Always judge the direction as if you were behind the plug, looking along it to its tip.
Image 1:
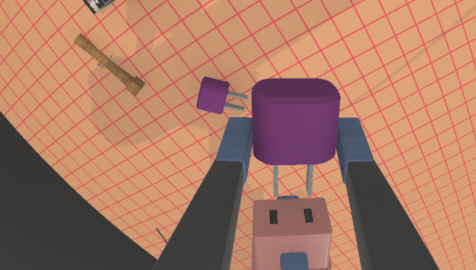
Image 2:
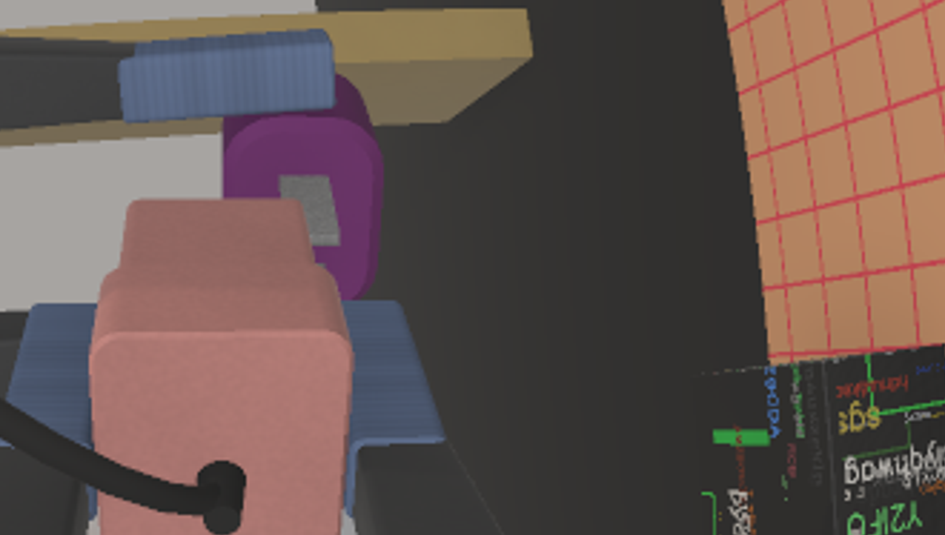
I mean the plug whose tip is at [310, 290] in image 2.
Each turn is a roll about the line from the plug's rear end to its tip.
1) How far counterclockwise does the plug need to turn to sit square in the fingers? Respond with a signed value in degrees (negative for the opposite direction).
-4
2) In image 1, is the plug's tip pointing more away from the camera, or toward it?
away
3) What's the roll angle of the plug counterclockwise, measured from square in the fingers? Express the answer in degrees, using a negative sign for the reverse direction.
4
